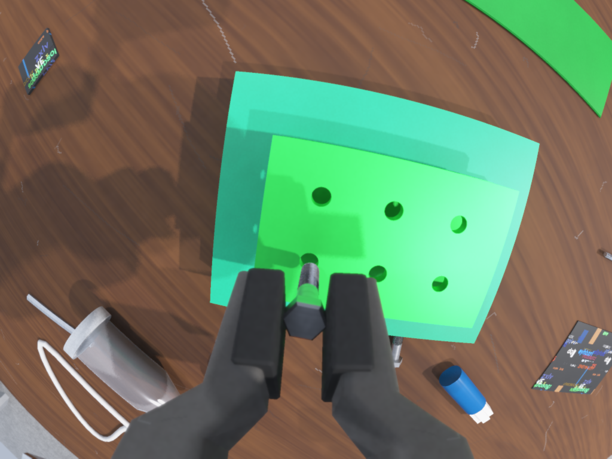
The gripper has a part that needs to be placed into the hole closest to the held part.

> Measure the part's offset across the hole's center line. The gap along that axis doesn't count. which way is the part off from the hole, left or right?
right

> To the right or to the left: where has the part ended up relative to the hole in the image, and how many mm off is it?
To the right, 0.6 mm

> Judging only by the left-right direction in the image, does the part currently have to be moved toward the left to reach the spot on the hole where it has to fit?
Yes

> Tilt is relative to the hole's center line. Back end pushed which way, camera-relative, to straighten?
Away from the camera.

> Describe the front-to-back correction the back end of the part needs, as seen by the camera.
Leaning away from the camera
